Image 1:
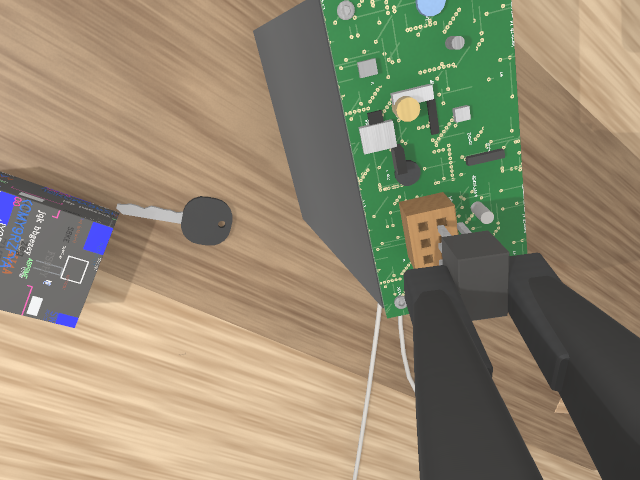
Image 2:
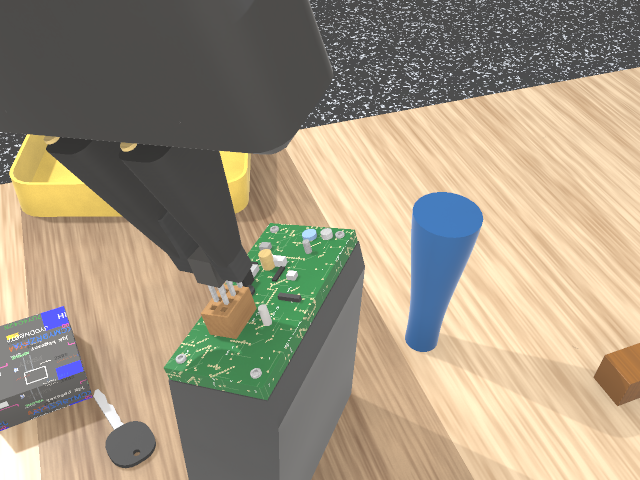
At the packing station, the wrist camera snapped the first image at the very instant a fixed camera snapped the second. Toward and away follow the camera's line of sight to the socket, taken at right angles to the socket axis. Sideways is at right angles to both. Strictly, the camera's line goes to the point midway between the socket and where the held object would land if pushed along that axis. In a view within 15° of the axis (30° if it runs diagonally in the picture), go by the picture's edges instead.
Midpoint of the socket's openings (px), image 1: [435, 241]
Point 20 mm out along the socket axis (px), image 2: [209, 262]
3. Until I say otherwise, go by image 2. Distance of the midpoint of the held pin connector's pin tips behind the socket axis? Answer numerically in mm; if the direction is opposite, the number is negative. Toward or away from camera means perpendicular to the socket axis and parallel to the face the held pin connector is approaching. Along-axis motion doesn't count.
-2.1
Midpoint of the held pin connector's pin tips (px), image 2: [228, 293]
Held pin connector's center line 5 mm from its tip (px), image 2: [225, 284]
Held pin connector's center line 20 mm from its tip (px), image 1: [476, 279]
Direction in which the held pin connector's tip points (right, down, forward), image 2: [0.21, 0.77, 0.60]
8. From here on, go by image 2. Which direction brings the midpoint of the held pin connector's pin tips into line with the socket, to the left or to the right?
Left
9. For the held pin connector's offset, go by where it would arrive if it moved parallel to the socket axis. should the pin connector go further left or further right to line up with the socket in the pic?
further left
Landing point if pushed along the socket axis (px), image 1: [446, 238]
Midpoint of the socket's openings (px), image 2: [224, 299]
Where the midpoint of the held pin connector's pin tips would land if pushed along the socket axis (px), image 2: [231, 300]
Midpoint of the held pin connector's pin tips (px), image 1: [450, 243]
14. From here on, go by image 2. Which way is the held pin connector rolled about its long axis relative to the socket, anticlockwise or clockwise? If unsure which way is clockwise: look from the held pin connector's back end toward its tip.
Clockwise
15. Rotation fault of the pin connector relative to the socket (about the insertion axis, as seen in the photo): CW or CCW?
CW
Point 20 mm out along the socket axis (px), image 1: [456, 275]
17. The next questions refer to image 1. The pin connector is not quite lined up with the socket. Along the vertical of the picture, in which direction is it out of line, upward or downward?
Upward
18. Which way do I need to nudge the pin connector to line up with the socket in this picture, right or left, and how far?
Left, 3.1 mm
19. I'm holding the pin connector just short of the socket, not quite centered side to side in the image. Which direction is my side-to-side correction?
Leftward.
